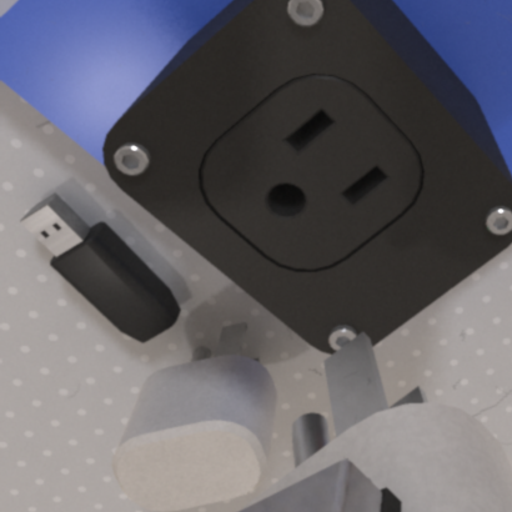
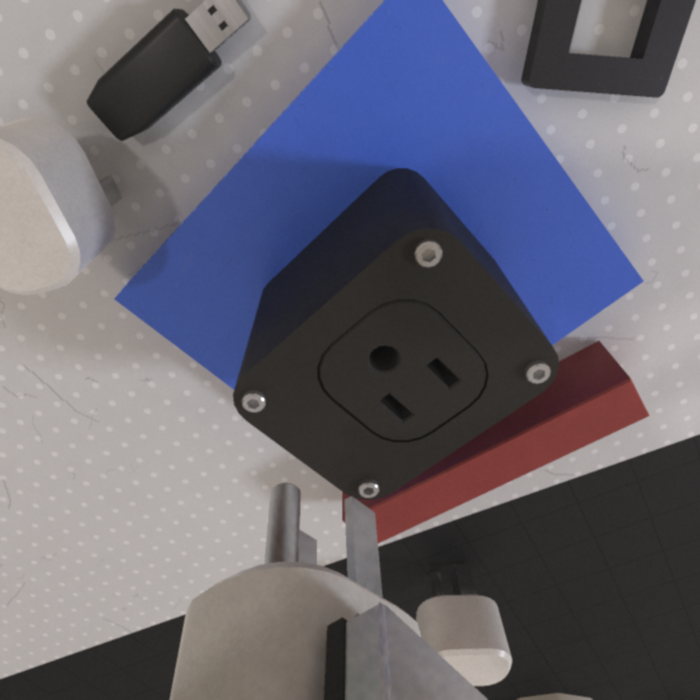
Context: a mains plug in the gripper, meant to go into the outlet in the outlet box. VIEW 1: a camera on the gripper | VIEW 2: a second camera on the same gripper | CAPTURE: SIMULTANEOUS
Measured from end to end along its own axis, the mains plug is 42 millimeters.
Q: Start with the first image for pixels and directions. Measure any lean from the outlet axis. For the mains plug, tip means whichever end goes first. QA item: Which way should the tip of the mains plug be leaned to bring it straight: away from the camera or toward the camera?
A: The tip should be leaned 2° toward the camera.
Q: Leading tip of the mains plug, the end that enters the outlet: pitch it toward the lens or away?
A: Toward the lens
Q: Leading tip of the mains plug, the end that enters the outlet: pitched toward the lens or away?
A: Away
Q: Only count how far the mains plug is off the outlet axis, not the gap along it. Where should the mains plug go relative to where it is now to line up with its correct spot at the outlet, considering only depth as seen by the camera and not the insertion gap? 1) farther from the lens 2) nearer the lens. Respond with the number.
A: 2
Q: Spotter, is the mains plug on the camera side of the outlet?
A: No
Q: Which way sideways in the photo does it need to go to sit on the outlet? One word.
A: left
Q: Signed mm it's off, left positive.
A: -7 mm
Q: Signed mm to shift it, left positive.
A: 7 mm
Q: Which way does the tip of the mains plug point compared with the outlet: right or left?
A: Left
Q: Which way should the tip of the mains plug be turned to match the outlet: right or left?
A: Right
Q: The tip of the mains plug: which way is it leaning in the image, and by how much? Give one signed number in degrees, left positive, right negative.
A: 9°
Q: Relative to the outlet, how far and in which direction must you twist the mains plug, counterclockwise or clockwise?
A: Twist it 5° counterclockwise.
